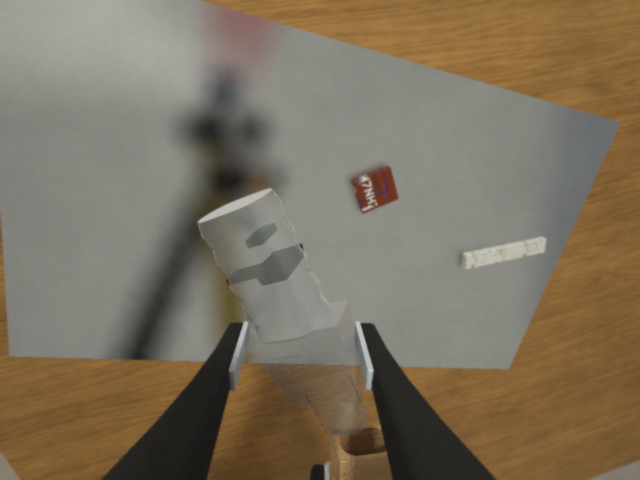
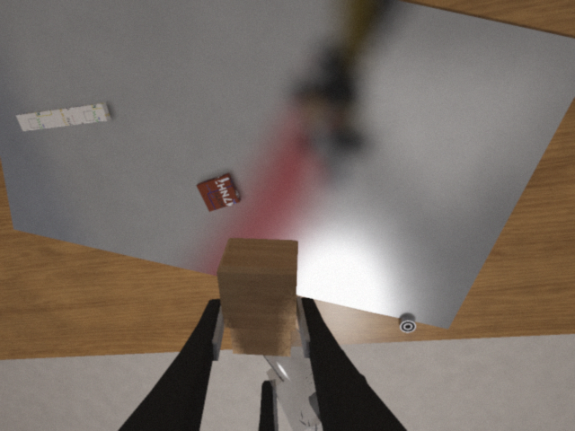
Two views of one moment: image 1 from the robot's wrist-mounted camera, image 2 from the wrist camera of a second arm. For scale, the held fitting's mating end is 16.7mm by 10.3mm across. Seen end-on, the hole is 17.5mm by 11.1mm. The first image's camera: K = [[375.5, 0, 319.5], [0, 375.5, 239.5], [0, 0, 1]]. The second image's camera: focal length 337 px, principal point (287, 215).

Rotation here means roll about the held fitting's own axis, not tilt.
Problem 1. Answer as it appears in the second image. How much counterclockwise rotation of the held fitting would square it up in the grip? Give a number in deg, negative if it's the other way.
-22
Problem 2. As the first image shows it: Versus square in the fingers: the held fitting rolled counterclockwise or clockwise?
Clockwise
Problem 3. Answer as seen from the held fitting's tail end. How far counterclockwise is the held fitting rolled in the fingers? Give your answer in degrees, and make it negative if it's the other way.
-22
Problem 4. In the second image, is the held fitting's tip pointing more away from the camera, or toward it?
Toward
